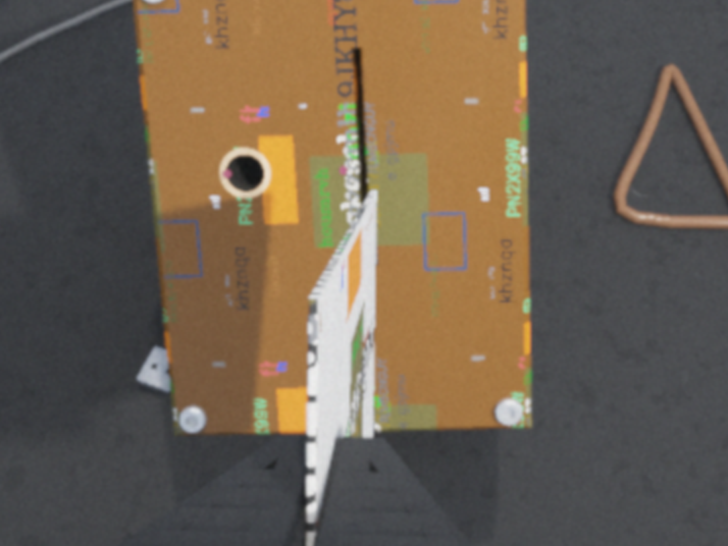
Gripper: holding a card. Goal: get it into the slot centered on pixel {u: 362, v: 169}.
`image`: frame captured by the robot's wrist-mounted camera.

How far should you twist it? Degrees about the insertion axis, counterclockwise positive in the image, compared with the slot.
+3.0
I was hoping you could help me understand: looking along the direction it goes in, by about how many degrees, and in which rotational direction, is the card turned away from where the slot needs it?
3.0° clockwise
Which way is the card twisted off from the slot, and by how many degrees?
Clockwise, 3.0°
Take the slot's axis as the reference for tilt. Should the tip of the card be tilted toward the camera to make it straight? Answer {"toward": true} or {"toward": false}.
{"toward": true}
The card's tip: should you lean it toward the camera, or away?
toward
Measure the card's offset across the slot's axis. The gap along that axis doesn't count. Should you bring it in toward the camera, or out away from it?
In toward the camera
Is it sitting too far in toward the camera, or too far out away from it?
Too far out away from it
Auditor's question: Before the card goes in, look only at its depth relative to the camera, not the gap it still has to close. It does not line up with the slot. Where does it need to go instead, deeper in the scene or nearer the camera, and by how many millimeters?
Nearer the camera, 18.8 mm
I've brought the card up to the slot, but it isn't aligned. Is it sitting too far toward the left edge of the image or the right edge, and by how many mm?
The right edge, 9.6 mm
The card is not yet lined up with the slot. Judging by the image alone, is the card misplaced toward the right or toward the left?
Toward the right
